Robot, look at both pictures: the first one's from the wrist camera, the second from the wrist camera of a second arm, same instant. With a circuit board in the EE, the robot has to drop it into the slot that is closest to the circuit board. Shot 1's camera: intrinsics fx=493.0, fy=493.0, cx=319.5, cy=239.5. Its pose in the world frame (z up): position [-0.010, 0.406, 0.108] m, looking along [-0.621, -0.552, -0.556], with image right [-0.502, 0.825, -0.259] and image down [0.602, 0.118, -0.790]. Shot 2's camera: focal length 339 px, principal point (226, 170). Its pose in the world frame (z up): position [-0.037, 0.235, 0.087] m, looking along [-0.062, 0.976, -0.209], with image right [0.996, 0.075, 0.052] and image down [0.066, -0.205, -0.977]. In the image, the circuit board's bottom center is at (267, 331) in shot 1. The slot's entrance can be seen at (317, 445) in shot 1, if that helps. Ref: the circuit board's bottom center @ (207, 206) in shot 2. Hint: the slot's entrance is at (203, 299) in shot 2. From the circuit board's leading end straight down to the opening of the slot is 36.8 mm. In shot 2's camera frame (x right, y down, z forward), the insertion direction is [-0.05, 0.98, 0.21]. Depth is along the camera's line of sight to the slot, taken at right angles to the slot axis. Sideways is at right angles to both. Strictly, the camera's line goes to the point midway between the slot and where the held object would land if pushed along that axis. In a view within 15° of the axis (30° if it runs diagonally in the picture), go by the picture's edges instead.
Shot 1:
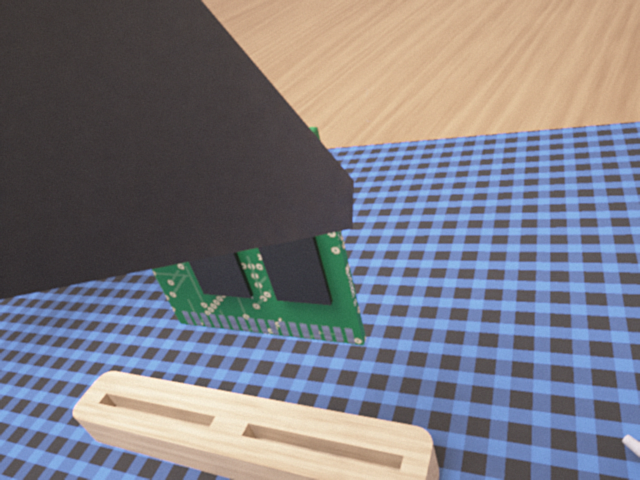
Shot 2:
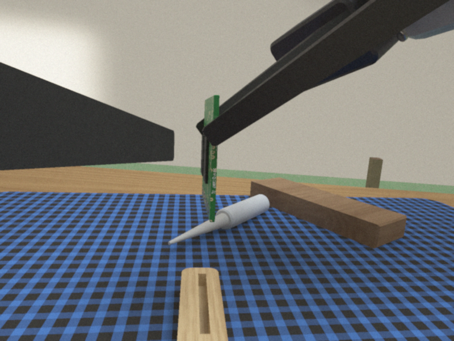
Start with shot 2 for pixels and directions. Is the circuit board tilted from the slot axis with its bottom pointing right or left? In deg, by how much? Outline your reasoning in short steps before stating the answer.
Bottom at (207, 206)
30 mm back along its center line: (210, 122)
If it were straight, that would be at (210, 122)
The difference has a component of 0.7 px left
At about 2.91 px/mm, that's 0.7 / 2.91 = 0.2 mm
Its back end leans asin(0.2 / 30) = 0° that way
So: 0°
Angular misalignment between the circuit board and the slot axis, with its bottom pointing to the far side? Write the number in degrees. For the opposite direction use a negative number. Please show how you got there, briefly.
If it were straight, the circuit board would be seen about 72° from end-on
It's seen about 75° from end-on
Its back end leans 75 - 72 = 3° to the far side, so its bottom points to the near side
So: -3
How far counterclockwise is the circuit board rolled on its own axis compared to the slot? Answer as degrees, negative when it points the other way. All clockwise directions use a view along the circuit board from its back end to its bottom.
2
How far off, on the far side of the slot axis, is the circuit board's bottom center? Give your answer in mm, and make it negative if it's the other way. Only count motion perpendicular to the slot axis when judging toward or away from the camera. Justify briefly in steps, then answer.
Shot 2: bottom at (207, 206), slot at (203, 299)
Shot 1: bottom at (267, 331), slot at (317, 445)
Let g be the gap along the axis, d the offset away from shot 2's camera, and s the offset to the right in shot 2
s ≈ 0.1 mm
In shot 2 it looks 31.3 mm out along the axis: 0.84 g + 0.54 d = 31.3
In shot 1 it looks 20.8 mm out along the axis: 0.58 g - 0.6 d - 0.55 s = 20.8
Solving: g = 36.8 mm, d = 0.8 mm
So: 0.8
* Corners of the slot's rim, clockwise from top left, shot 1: (248, 422), (403, 455), (399, 471), (241, 435)
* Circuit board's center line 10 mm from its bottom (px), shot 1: (250, 290)
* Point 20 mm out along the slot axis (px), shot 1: (290, 388)
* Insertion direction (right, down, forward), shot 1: [0.26, 0.79, 0.56]
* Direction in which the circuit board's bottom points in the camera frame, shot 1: [0.21, 0.79, 0.57]
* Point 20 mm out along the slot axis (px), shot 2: (205, 250)
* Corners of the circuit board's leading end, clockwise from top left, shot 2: (201, 194), (205, 194), (214, 222), (209, 222)
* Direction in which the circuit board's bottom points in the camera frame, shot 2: [-0.04, 0.99, 0.16]
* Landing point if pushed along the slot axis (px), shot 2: (203, 298)
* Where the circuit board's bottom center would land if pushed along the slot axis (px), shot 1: (320, 446)
